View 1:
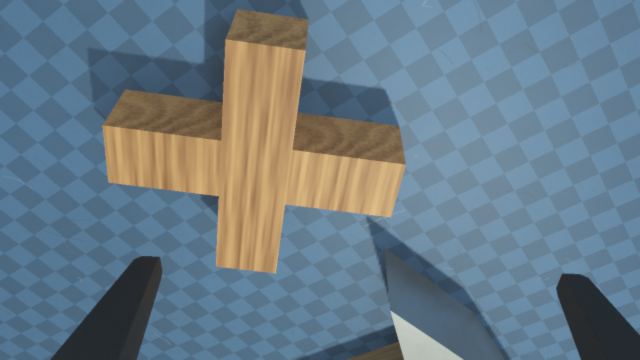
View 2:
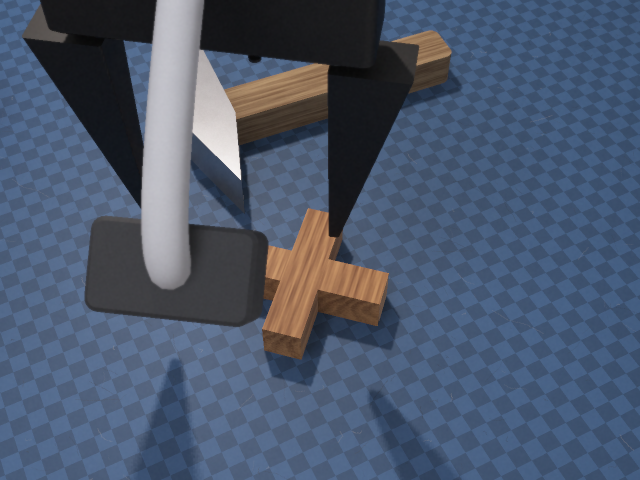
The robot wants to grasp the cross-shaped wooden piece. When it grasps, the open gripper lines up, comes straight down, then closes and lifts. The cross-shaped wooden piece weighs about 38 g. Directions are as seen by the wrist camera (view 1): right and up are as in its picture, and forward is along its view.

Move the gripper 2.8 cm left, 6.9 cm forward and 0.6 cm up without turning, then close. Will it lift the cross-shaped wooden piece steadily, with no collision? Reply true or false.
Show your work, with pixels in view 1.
Open fingertips: (135, 216) and (391, 226)
Their height above the table: 1.1 cm
Way in: clear.
The fingers overlap it by 1.1 cm from their tips.
Width at the pads: 2.0 cm
Once gripped, the pads press on it head-on.
Weight: about 38 g
Center of mass: (258, 153), 2.8 cm horizontally from the middle of where it's gripped
The pads can hold that.
Answer: true
